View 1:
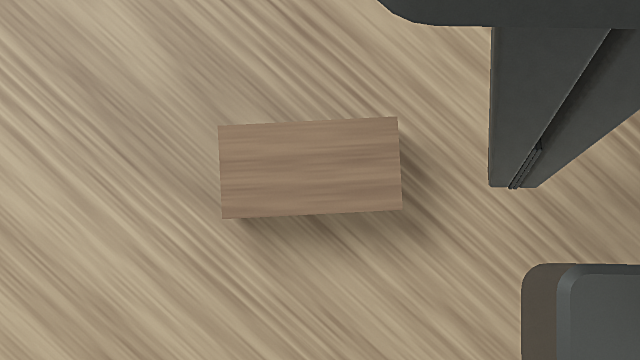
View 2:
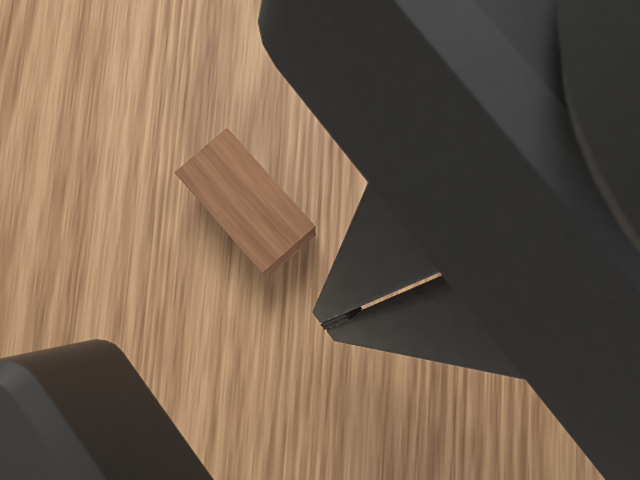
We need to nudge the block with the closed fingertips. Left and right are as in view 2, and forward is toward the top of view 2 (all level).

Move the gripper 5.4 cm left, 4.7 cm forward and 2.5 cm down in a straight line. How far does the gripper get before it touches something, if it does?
About 3.1 cm
